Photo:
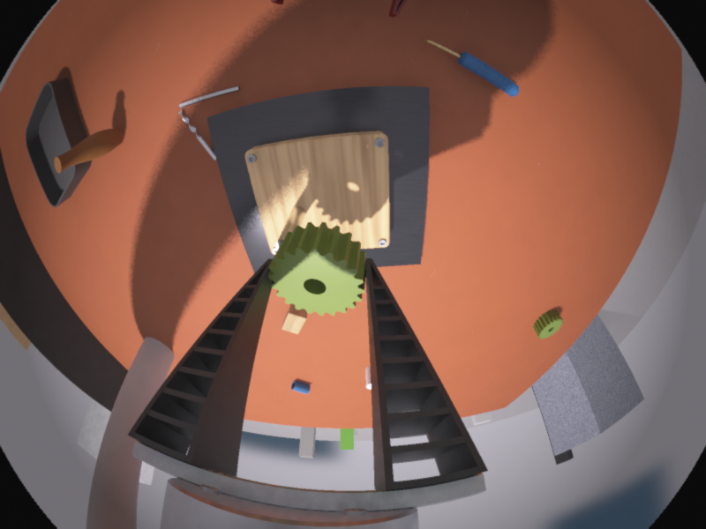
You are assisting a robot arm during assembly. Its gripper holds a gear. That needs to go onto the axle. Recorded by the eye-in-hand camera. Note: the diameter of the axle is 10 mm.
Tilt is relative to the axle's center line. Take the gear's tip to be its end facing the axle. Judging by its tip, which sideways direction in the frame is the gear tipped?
Right

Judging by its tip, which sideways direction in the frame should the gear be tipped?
Left

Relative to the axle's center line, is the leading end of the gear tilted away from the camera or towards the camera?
Towards

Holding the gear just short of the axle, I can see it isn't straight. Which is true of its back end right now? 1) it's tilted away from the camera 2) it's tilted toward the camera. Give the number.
1

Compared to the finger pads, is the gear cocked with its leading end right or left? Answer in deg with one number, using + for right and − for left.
6

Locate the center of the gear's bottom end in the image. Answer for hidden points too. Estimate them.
(322, 258)

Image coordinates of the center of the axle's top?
(284, 247)

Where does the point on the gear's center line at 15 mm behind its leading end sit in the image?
(316, 278)

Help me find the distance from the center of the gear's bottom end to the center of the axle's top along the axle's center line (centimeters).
0.44

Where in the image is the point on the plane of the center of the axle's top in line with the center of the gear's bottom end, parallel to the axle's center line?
(323, 254)
